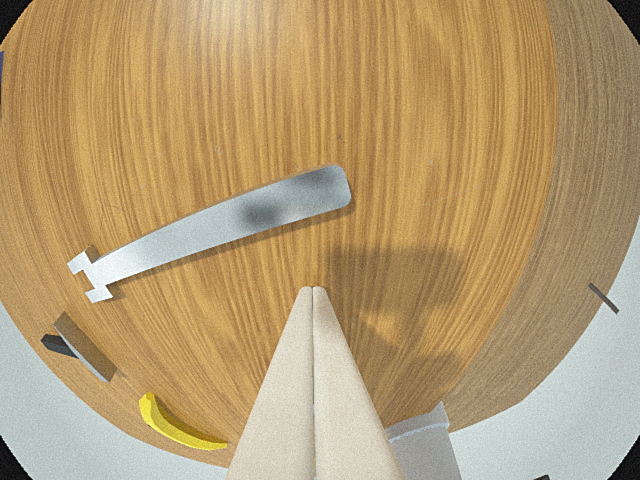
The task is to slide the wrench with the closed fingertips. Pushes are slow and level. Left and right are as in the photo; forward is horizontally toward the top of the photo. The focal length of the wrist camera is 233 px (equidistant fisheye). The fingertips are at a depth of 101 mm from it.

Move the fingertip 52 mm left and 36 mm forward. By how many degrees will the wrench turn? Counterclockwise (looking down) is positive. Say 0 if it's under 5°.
12
